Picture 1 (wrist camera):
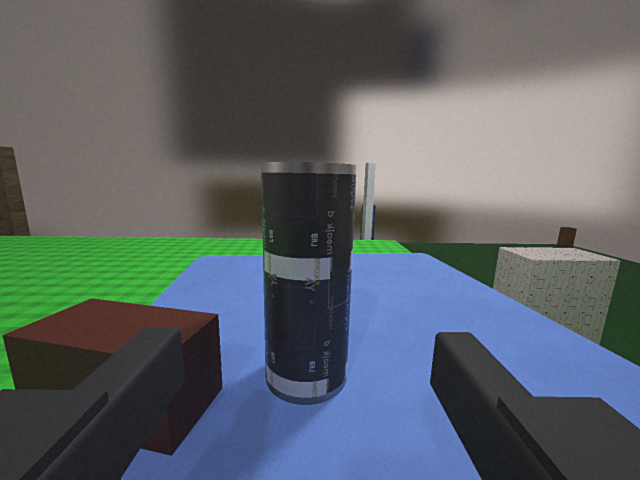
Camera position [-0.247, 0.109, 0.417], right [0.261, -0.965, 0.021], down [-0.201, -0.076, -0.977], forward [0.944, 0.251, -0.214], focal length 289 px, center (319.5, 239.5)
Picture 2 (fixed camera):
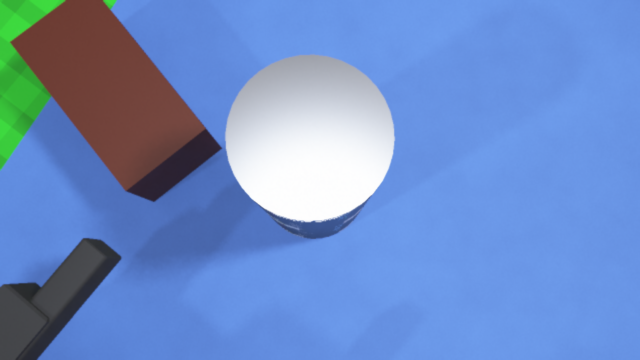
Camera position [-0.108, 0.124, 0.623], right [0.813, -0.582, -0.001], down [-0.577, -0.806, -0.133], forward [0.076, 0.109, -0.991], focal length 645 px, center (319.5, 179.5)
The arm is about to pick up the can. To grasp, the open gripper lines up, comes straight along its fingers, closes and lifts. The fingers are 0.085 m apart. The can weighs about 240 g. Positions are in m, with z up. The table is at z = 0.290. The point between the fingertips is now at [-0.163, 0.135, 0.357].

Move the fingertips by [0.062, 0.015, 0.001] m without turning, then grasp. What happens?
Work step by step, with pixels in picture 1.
Open fingertips: [239, 284] and [391, 286]
Their height above the table: 0.068 m
Way in: clear.
The fingers overlap it by 0.011 m from their tips.
They meet a corner or a slope.
That's too steep for friction to hold.
Answer: It slips out as the fingers close.
